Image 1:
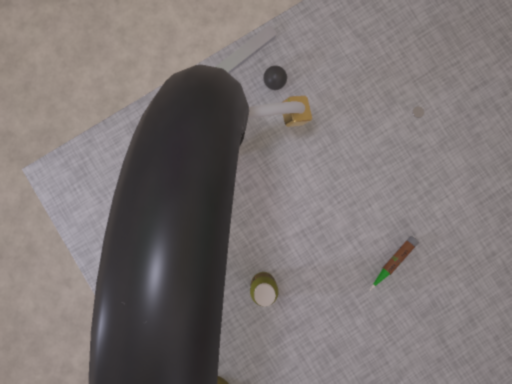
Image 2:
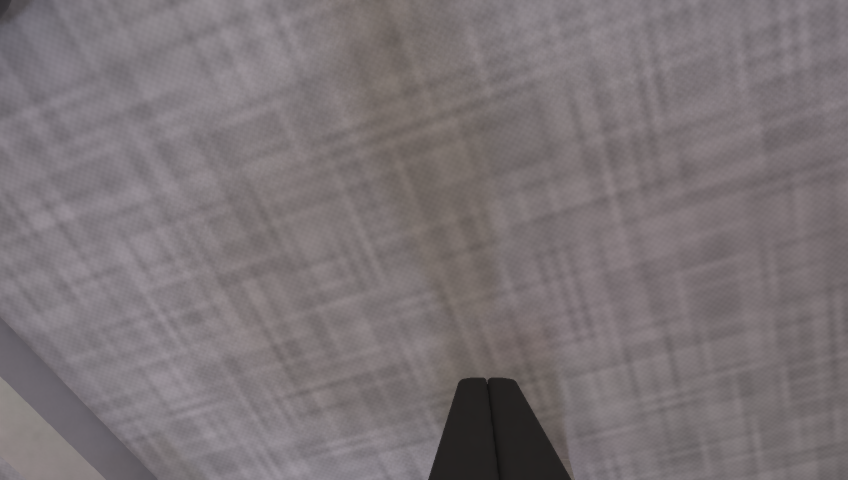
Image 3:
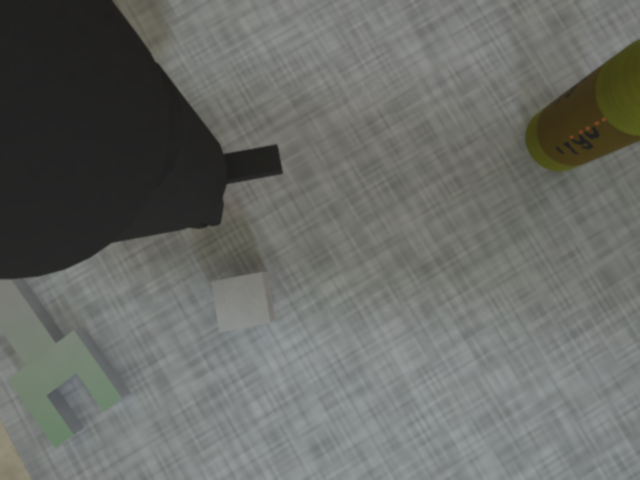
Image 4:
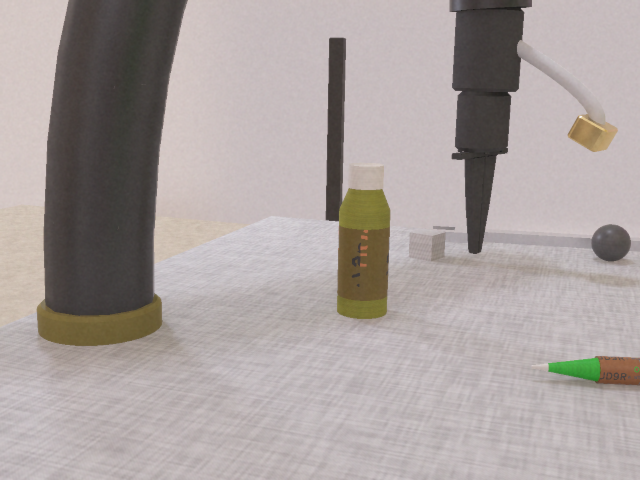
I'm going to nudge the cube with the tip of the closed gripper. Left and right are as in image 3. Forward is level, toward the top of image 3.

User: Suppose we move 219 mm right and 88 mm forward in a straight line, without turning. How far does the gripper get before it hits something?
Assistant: About 179 mm
